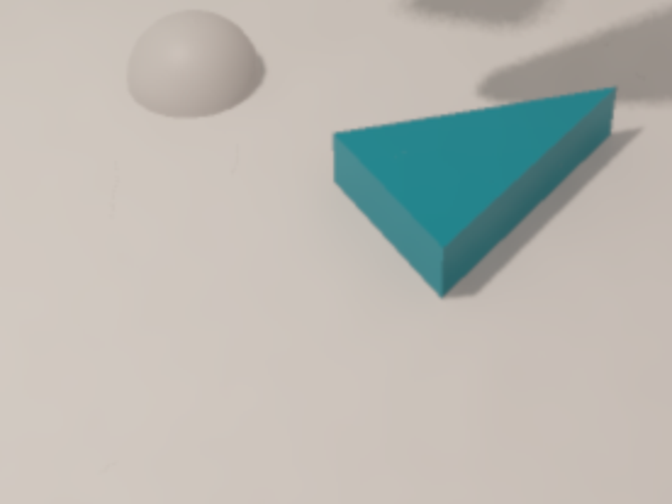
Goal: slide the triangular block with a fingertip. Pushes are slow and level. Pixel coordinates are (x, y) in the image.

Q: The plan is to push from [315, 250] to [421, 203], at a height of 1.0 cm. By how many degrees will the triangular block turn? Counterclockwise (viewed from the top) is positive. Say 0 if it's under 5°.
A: 0
